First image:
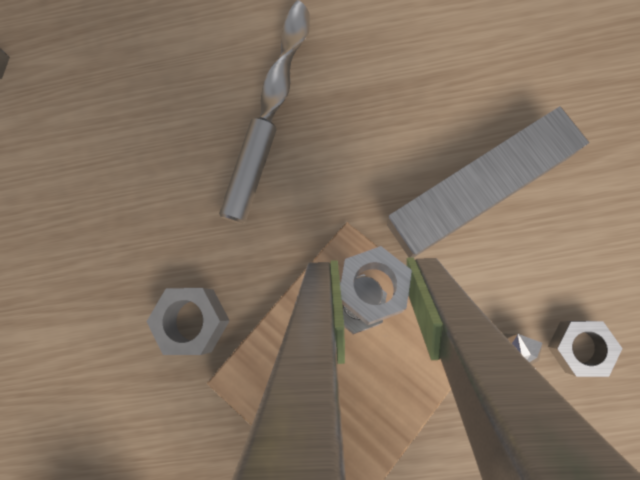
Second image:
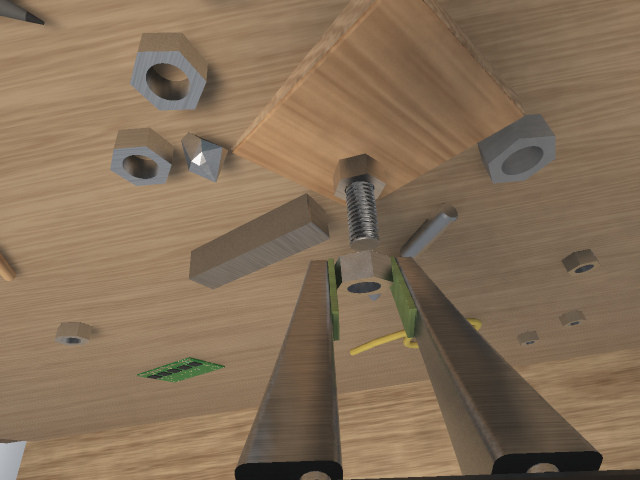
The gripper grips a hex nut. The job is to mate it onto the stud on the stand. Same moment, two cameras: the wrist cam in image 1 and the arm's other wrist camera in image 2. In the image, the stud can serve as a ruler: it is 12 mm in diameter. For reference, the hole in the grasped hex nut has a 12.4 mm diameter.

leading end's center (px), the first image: x=373, y=289
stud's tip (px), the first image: x=364, y=293
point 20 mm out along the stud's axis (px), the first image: x=370, y=283
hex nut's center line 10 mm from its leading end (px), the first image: x=375, y=283
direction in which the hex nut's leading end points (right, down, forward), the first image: [0.05, 0.27, 0.96]
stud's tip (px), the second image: x=365, y=245
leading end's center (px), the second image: x=360, y=261
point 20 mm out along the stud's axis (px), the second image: x=369, y=295
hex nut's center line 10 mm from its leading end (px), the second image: x=364, y=287
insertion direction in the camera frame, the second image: [-0.03, -0.89, 0.46]
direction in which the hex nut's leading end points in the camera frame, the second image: [-0.06, -0.89, 0.45]
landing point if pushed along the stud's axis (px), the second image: x=359, y=245
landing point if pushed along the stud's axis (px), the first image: x=371, y=292
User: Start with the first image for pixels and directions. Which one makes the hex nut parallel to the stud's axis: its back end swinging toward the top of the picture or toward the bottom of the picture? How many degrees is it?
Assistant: down, 1°
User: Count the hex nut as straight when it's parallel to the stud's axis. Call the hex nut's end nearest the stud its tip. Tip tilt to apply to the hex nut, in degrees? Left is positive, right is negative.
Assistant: +2°
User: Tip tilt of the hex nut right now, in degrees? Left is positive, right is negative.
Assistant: -2°
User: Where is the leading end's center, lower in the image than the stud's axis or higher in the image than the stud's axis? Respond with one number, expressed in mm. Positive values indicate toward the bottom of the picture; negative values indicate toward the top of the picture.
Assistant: -0.4
